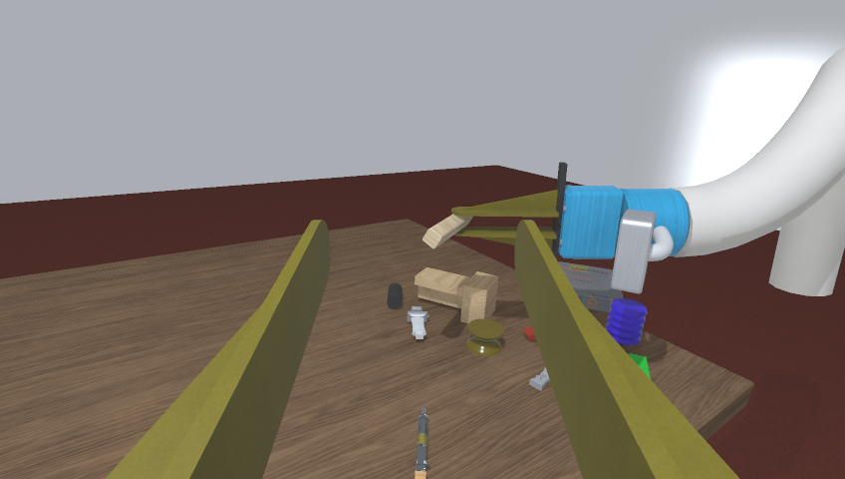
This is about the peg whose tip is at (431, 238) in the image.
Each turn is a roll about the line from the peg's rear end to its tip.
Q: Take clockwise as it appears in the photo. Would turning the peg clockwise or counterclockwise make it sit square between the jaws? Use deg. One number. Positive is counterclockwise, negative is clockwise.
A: 31

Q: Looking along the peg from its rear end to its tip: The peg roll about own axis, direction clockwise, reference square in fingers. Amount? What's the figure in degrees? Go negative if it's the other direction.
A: -31

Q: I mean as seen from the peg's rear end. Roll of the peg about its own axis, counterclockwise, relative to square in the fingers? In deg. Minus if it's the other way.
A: 31
